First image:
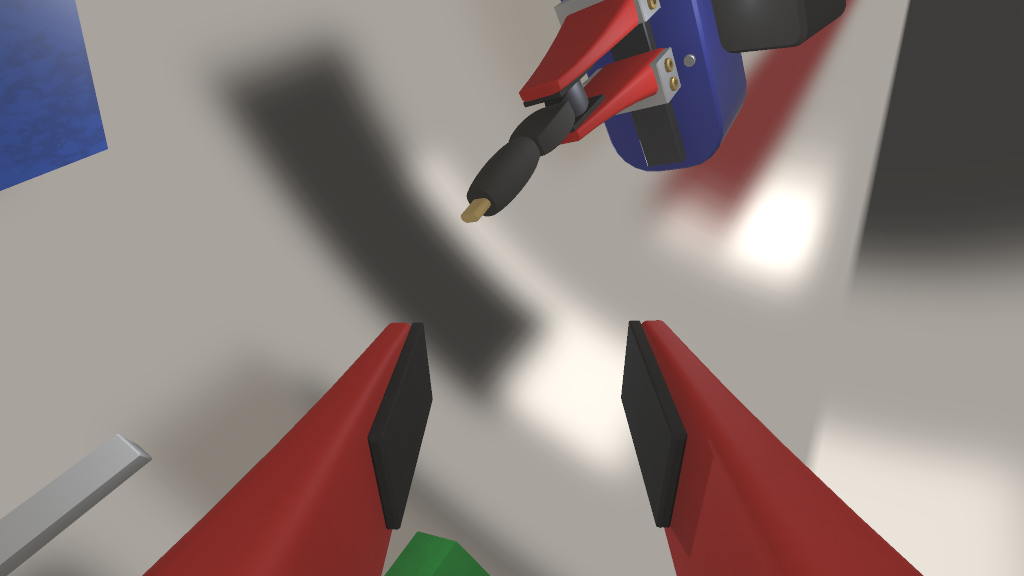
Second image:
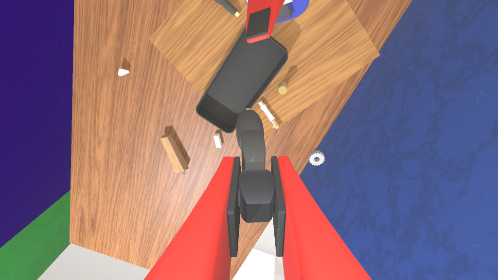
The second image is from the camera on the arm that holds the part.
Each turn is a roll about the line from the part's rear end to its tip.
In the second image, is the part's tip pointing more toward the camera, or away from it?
away
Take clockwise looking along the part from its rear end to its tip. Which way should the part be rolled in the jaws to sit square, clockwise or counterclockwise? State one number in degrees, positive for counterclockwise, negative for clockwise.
+1
